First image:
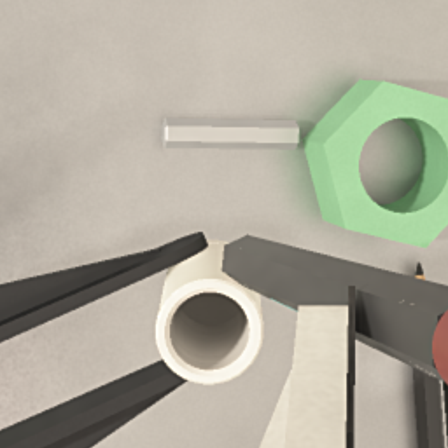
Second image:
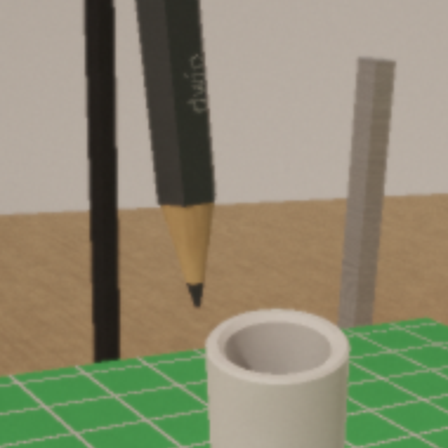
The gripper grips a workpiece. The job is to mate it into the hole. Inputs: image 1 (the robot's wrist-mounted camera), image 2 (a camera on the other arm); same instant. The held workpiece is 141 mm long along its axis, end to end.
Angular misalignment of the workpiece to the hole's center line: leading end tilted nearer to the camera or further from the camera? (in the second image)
nearer
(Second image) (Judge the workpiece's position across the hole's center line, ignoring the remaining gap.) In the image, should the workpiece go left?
No
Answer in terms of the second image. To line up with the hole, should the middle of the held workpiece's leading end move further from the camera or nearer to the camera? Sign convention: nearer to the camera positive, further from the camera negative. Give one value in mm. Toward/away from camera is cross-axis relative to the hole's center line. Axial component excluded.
9
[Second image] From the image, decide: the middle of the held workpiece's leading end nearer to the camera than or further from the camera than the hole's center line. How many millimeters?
further, 9 mm
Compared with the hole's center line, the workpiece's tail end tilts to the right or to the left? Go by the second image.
left
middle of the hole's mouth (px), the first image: [209, 332]
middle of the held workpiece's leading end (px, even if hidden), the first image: [231, 255]
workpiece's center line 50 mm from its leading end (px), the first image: [290, 276]
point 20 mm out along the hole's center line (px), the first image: [208, 363]
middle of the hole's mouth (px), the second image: [278, 342]
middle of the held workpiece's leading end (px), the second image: [197, 306]
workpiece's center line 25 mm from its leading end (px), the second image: [177, 92]
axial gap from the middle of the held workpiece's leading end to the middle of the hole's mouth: 0 mm
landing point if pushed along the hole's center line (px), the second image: [197, 308]
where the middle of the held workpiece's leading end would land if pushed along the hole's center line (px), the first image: [231, 255]
